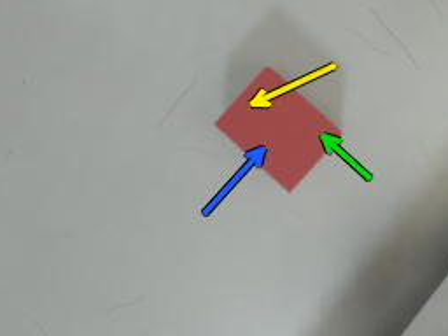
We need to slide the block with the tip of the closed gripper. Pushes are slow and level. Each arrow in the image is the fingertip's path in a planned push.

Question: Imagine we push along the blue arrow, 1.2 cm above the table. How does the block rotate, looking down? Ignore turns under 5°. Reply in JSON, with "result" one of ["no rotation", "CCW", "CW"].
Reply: {"result": "no rotation"}
